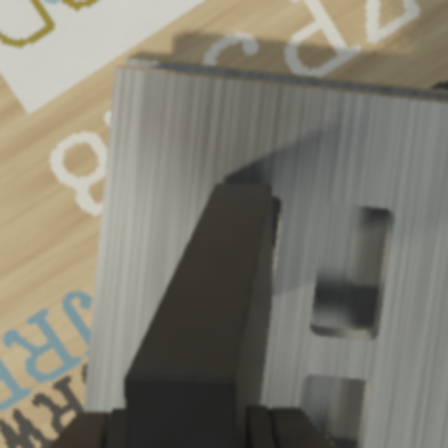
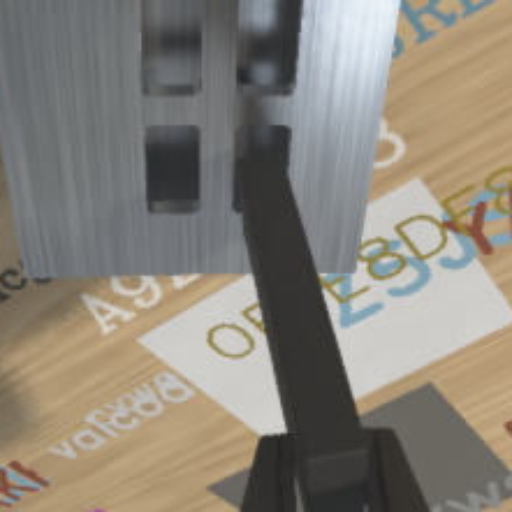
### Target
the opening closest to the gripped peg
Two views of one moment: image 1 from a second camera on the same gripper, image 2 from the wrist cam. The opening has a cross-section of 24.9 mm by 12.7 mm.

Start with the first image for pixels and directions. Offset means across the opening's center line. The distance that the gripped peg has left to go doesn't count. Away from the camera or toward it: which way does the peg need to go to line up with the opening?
away

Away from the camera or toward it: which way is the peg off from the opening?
toward

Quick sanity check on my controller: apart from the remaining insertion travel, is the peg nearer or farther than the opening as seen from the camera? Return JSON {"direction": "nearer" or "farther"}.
{"direction": "nearer"}

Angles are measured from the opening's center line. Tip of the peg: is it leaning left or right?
Right.

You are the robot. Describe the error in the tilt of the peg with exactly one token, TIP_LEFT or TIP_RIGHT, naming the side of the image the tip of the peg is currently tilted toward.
TIP_RIGHT

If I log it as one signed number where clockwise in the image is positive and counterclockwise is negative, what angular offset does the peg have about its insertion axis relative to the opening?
-7°

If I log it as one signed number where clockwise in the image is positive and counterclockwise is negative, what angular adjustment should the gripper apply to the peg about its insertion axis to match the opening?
7°
